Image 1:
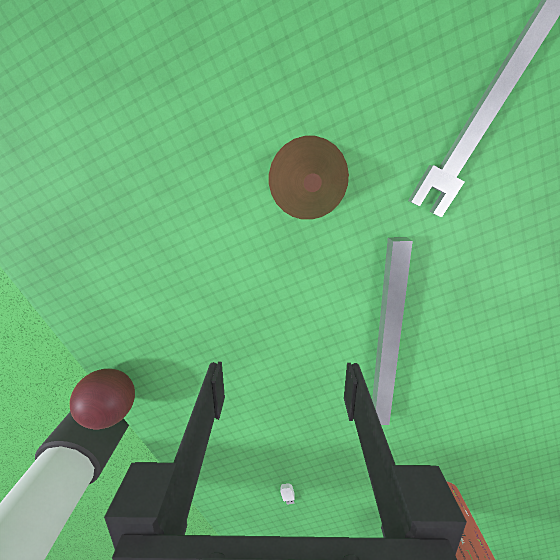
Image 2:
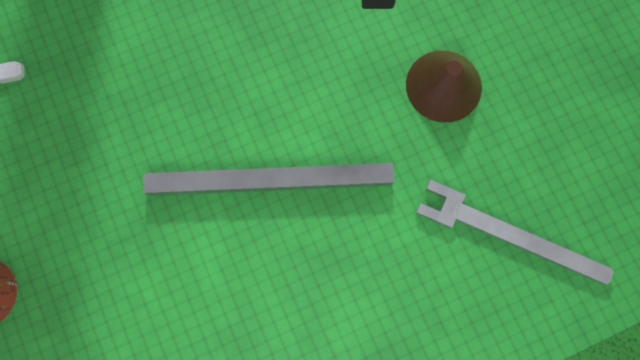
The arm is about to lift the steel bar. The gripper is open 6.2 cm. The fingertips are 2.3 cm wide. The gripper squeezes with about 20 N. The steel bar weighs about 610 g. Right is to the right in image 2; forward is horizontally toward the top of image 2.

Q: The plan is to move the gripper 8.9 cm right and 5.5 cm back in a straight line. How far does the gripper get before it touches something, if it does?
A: All the way
